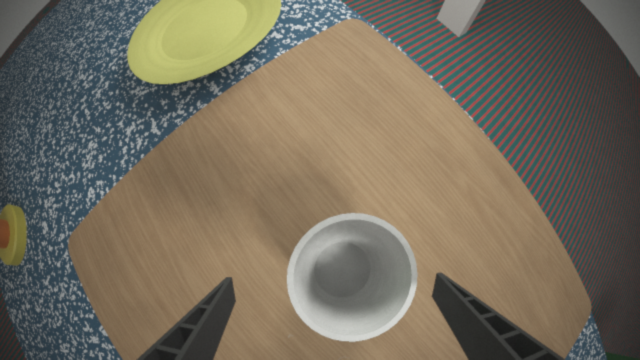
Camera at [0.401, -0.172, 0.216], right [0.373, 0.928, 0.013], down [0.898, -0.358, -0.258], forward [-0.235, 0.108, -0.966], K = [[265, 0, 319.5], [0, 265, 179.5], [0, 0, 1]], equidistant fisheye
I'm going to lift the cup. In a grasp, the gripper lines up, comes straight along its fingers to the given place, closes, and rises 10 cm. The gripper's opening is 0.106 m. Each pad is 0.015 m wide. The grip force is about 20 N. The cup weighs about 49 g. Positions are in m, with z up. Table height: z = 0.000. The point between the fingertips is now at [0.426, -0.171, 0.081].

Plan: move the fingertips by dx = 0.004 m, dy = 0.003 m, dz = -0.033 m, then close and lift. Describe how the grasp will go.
It's held firmly, and lifts cleanly.

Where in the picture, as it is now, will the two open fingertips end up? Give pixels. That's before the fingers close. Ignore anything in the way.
[255, 287] and [418, 283]

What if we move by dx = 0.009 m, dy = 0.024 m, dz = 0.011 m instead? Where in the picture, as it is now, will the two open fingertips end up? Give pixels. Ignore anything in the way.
[278, 294] and [482, 279]

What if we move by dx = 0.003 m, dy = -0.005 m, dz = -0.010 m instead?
[233, 295] and [422, 291]

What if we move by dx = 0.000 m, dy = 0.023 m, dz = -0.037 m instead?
[283, 270] and [439, 263]

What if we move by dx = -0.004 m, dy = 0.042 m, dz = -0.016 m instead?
[306, 255] and [473, 246]

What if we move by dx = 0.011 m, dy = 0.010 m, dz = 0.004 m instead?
[256, 304] and [458, 294]

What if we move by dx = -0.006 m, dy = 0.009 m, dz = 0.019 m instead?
[235, 277] and [461, 269]
